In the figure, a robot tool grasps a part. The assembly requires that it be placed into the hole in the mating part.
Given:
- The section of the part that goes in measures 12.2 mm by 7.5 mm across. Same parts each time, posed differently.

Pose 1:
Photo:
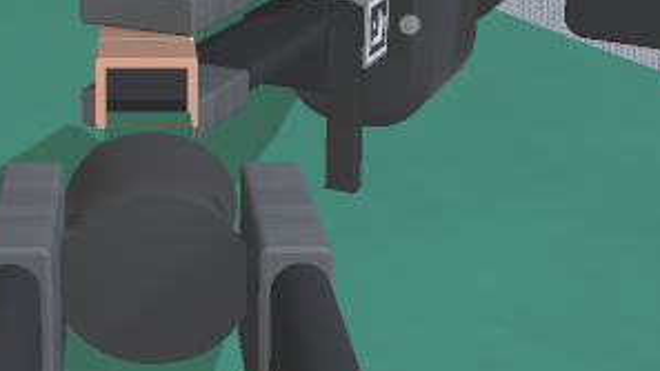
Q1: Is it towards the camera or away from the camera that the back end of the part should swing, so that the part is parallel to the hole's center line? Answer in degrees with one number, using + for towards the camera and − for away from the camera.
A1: 0.0
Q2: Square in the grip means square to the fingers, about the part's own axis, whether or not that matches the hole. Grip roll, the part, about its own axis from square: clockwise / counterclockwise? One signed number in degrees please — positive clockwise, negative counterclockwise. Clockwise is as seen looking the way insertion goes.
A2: 0.0
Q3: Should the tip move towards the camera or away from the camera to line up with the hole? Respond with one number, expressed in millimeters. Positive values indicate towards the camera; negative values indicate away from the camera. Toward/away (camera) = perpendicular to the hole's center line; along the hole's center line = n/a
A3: 0.0

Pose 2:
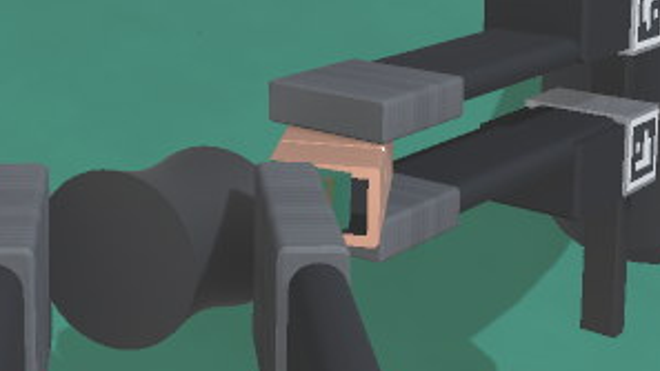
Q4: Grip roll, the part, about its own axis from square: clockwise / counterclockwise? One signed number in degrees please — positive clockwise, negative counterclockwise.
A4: 3.4
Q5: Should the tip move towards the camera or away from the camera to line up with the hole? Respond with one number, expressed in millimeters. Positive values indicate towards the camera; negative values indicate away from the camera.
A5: -3.4

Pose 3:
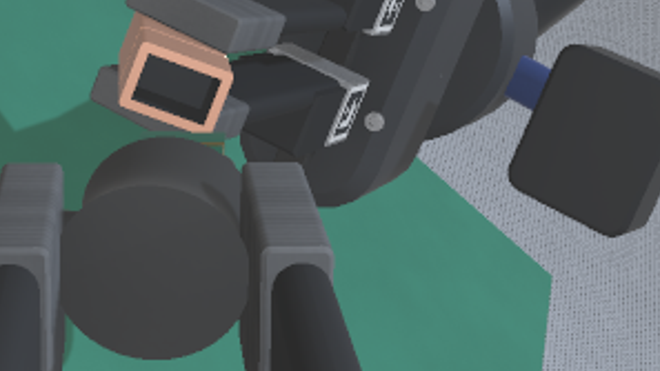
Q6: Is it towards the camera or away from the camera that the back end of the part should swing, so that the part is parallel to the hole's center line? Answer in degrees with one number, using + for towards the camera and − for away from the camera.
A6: -4.1
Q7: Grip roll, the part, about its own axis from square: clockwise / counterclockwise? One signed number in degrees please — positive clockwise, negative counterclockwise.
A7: -0.8
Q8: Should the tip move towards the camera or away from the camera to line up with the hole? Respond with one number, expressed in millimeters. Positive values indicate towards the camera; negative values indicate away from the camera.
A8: 2.0
